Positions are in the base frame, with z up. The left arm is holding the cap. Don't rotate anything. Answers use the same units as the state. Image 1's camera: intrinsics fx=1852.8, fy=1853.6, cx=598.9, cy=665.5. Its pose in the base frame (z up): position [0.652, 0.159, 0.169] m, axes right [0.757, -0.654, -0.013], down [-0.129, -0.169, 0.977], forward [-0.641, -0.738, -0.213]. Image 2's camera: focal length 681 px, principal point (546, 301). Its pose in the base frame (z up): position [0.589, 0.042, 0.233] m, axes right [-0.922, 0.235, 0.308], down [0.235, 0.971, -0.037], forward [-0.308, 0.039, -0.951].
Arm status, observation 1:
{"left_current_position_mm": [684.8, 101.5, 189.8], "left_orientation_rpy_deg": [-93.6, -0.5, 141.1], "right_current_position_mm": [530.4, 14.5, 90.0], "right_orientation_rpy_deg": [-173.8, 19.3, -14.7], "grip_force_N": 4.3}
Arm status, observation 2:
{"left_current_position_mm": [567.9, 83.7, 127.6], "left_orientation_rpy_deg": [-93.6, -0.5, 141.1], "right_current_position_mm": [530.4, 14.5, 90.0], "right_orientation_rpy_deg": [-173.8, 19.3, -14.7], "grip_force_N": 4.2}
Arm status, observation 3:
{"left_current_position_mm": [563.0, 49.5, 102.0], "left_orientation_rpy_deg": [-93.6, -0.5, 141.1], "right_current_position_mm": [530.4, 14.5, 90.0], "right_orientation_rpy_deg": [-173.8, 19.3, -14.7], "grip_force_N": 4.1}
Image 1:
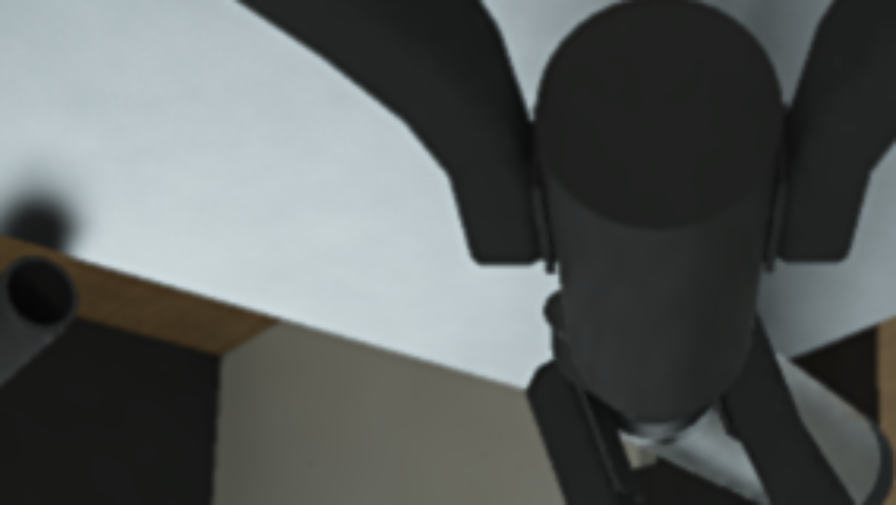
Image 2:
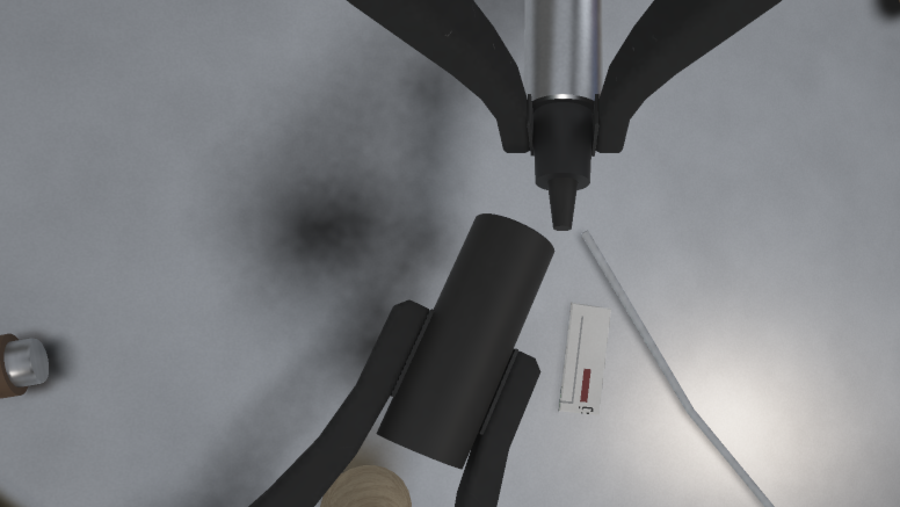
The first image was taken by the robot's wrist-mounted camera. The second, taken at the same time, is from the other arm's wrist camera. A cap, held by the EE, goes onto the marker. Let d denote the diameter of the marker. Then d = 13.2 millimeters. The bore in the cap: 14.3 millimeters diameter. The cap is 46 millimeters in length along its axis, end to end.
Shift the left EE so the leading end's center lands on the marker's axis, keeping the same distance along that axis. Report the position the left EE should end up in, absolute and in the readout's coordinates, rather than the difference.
[552.1, 53.6, 97.3]
